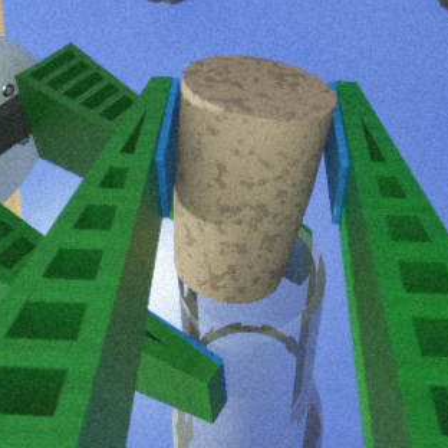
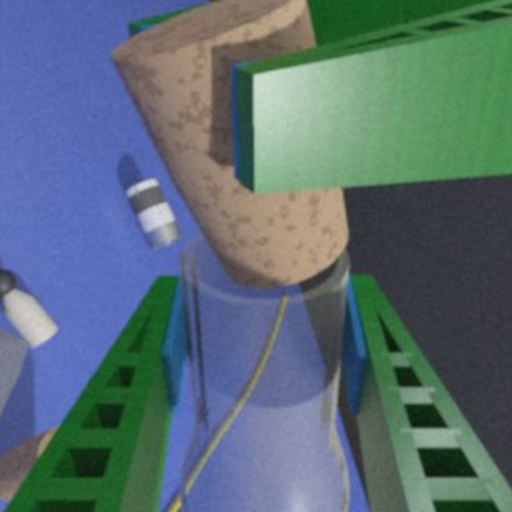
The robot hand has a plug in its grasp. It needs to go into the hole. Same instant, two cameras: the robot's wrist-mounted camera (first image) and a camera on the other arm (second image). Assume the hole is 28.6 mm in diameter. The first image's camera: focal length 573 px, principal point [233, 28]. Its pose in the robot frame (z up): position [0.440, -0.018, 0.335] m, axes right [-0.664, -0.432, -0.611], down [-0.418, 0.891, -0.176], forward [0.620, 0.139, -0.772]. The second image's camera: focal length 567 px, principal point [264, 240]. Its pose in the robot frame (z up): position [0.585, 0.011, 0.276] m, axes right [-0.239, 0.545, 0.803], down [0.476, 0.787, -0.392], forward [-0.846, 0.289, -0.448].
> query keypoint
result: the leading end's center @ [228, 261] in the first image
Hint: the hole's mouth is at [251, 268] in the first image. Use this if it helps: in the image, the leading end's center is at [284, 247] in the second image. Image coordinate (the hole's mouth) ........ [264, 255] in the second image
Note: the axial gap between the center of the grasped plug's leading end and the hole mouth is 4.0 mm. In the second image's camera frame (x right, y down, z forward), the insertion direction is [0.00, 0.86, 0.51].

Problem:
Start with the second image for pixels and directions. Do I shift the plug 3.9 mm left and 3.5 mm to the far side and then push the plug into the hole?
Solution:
Not yet. Swing the plug's back end 17° right, pivoting on its leading end. Then make that move, and slide it straight in.
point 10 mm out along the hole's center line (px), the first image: [252, 239]
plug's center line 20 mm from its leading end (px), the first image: [242, 181]
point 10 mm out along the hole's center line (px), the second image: [264, 209]
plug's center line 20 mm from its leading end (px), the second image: [251, 151]
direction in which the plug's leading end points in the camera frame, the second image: [0.30, 0.81, 0.51]
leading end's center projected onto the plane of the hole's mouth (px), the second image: [284, 265]
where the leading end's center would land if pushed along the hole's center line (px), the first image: [228, 273]
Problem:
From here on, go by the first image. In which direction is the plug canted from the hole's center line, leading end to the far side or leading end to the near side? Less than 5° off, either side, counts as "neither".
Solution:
near side
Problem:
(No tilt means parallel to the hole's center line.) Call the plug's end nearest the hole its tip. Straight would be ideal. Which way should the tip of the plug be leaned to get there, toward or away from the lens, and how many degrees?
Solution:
Away from the lens, 15°
